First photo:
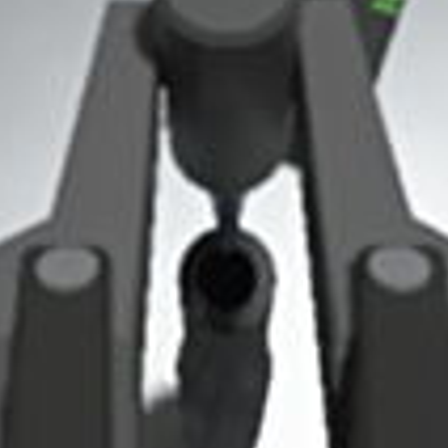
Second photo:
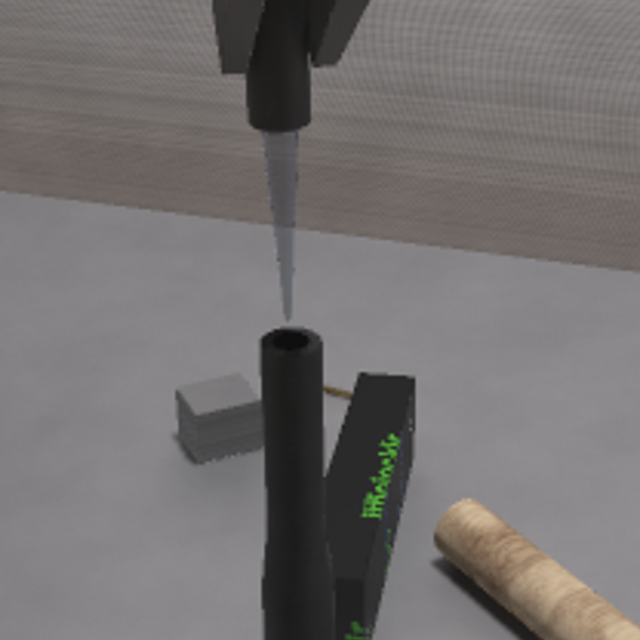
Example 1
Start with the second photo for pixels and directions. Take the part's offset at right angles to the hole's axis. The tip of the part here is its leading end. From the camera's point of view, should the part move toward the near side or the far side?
Toward the near side.
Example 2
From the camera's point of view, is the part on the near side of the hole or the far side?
The far side.
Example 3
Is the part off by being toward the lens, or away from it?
Away from the lens, 3.5 mm.
